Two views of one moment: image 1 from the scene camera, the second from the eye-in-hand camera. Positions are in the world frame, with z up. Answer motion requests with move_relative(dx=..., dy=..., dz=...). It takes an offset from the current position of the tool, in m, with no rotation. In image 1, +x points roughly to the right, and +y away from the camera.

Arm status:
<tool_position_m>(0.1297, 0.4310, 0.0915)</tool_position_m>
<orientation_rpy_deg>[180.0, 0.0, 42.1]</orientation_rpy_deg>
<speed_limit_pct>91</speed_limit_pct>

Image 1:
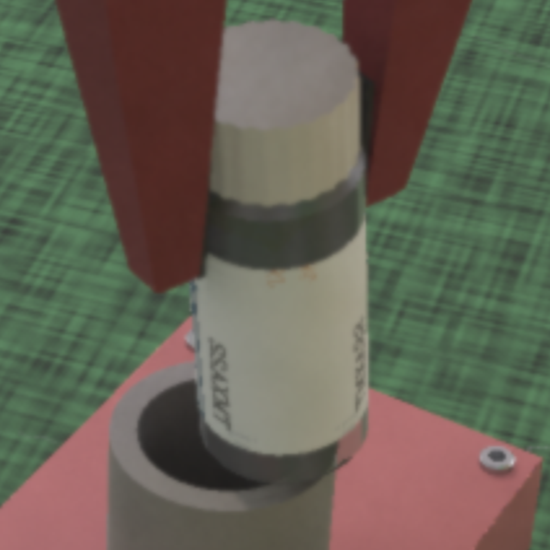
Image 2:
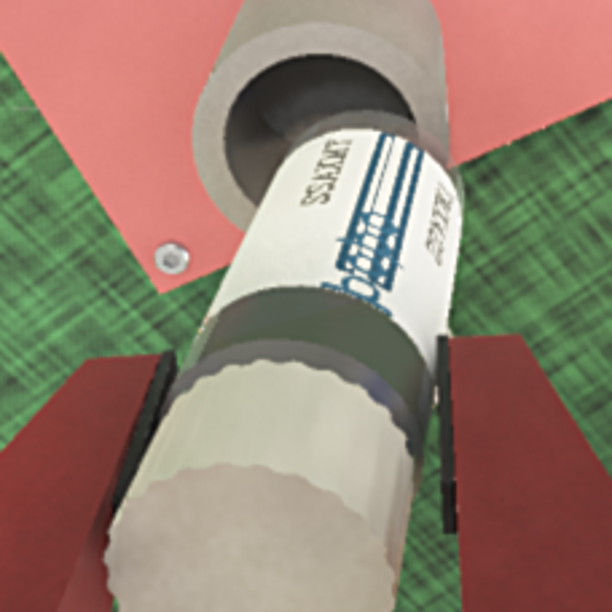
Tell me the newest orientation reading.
[180.0, 0.0, 42.1]
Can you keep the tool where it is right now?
move_relative(dx=0.0000, dy=0.0000, dz=0.0000)
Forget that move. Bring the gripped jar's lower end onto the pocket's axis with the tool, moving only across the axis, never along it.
move_relative(dx=-0.0084, dy=0.0002, dz=0.0000)
